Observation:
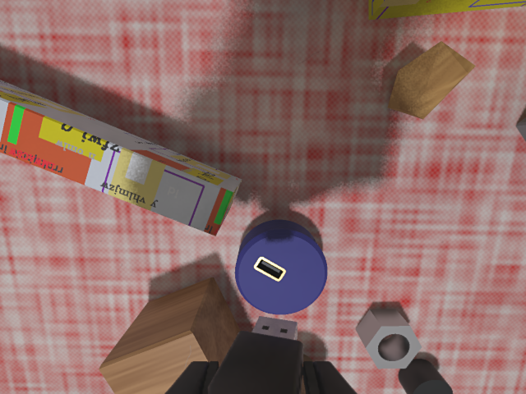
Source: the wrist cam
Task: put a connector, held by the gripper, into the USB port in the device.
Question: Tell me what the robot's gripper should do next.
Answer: Swing the connector's back end 14 degrees right and 9 degrees away from the camera, pivoting on its tip. Roll it 31 degrees clockwise, as seen from its back end. Shift the connector 1 mm left and 2 mm away from the camera. Then push it straight in.
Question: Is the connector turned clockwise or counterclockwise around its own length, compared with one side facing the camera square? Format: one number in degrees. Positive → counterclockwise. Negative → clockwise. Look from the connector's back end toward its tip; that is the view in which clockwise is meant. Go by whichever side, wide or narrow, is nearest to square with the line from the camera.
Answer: 15
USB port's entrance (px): (269, 269)
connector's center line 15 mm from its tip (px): (267, 360)
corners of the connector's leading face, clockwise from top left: (259, 315), (297, 321), (297, 335), (259, 329)
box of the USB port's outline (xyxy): [255, 258, 283, 279]
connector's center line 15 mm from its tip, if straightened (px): (282, 369)
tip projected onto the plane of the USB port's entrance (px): (272, 265)
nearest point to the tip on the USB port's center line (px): (274, 330)
